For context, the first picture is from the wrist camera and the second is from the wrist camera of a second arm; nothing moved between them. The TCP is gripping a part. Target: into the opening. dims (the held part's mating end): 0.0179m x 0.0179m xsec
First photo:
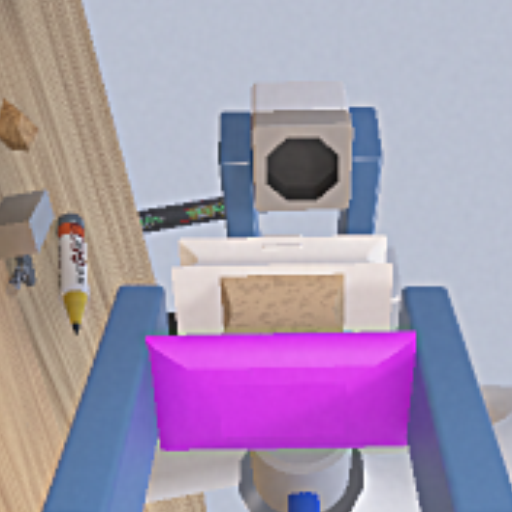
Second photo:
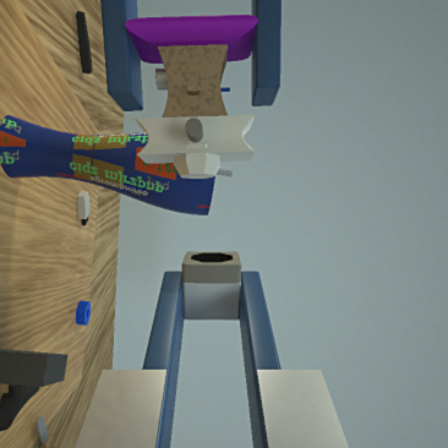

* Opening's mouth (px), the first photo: (302, 169)
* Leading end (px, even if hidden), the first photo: (283, 262)
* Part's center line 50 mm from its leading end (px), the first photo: (282, 400)
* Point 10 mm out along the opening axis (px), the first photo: (304, 191)
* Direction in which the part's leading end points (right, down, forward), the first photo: [-0.01, -0.54, 0.84]
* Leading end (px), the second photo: (197, 176)
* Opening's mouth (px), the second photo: (212, 257)
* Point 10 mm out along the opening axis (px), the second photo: (212, 234)
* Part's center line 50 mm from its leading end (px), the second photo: (193, 34)
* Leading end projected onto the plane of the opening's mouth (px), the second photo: (198, 259)
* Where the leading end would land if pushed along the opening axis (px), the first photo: (279, 182)
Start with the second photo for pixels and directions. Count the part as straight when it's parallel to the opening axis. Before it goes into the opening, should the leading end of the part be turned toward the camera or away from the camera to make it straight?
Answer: away
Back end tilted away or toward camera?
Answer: away
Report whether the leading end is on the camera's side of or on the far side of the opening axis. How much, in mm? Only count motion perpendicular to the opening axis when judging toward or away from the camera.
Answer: Camera's side, 3.4 mm
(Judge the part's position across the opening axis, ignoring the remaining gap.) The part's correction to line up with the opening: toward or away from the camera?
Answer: Away
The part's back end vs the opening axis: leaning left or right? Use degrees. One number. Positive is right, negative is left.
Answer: -1.4
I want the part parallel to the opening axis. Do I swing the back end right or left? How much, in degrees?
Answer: Right, 1.4°
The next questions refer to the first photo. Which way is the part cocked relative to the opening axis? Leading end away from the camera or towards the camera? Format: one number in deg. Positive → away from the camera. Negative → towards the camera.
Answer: 8.5
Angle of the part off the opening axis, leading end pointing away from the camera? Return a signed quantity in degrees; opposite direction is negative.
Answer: 8.5
